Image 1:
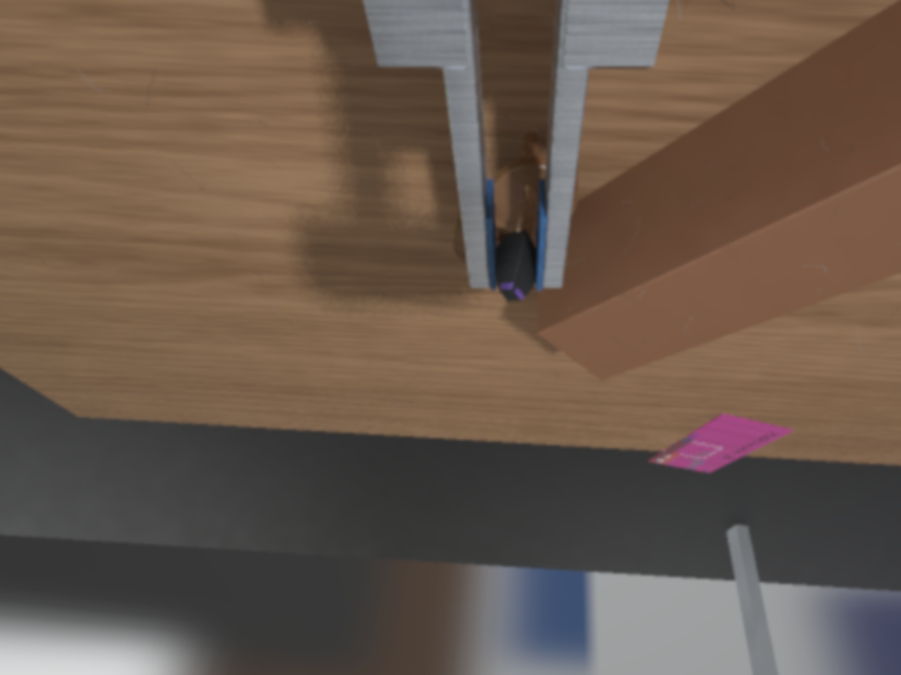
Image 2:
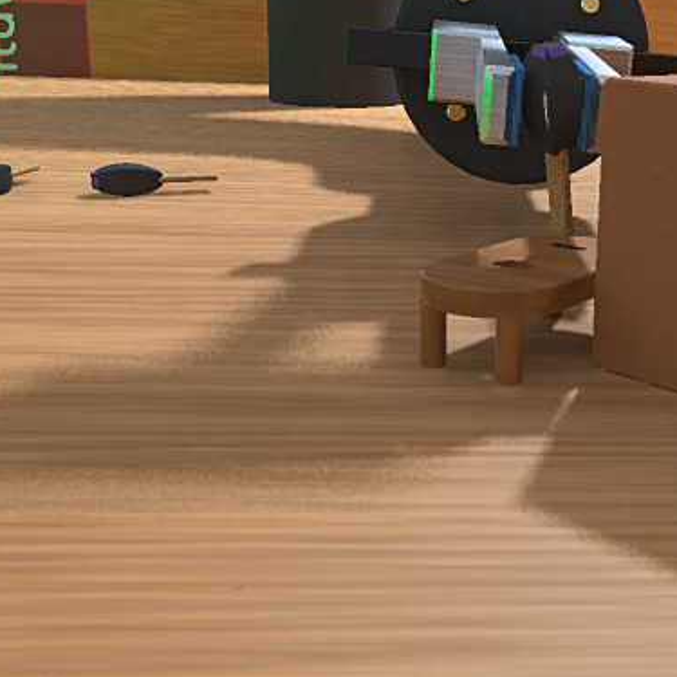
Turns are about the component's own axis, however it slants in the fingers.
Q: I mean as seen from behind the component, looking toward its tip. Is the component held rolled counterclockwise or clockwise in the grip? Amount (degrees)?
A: 25° counterclockwise
